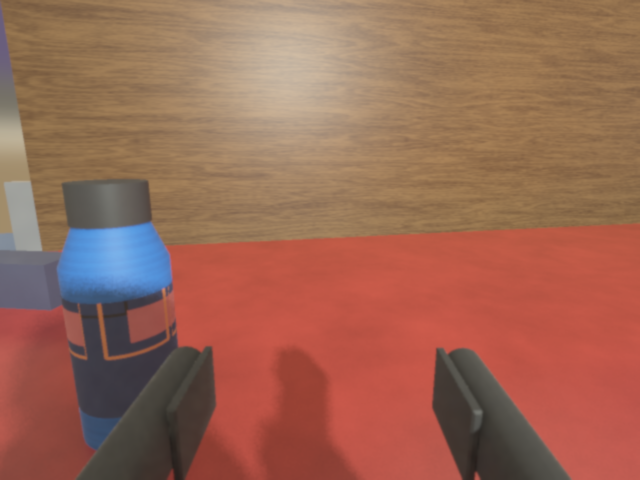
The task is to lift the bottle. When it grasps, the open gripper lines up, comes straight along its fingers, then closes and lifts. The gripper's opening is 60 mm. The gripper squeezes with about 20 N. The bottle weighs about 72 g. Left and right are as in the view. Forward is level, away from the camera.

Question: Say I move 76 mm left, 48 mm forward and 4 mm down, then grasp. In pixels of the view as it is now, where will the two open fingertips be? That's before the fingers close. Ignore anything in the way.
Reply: [57, 317] and [206, 317]

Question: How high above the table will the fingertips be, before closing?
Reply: 46 mm

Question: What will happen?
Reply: It's held firmly, and lifts cleanly.

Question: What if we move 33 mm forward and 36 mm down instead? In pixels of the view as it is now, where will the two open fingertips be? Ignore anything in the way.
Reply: [243, 412] and [401, 413]

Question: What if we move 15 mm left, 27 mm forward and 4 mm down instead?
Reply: [191, 343] and [365, 344]

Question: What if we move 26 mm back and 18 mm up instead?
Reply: [174, 368] and [478, 370]

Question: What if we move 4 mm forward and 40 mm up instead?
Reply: [209, 230] and [439, 230]

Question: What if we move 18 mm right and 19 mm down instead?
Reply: [282, 436] and [492, 438]

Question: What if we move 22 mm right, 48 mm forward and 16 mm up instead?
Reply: [301, 267] and [455, 267]

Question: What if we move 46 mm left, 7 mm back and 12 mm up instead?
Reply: [21, 349] and [260, 351]

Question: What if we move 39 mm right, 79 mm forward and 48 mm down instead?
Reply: [339, 372] and [458, 372]
